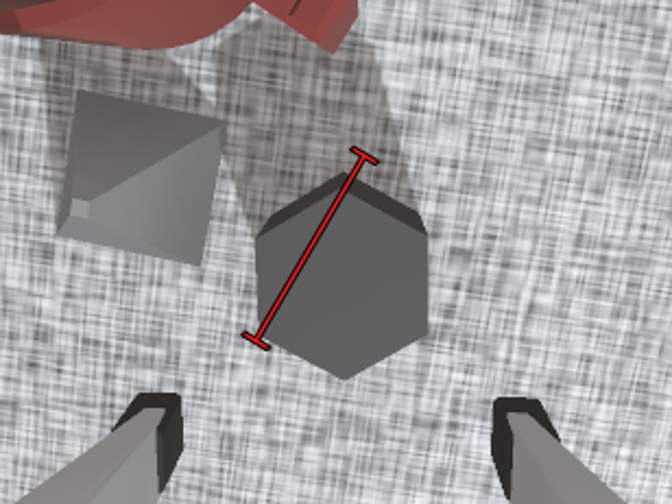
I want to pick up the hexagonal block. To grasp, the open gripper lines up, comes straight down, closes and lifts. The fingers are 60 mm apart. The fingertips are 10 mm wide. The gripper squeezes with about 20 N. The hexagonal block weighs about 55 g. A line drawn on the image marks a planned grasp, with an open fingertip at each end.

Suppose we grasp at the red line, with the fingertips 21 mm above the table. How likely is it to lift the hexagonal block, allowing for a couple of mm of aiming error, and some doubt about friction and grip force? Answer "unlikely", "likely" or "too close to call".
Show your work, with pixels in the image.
Open fingertips: (255, 340) and (364, 155)
Way in: clear.
The fingers overlap it by 15 mm from their tips.
Width at the pads: 43 mm
Once gripped, the pads press on it head-on.
Weight: about 55 g
Center of mass: (344, 270), 12 mm horizontally from the middle of where it's gripped
The pads can hold that.
Answer: likely
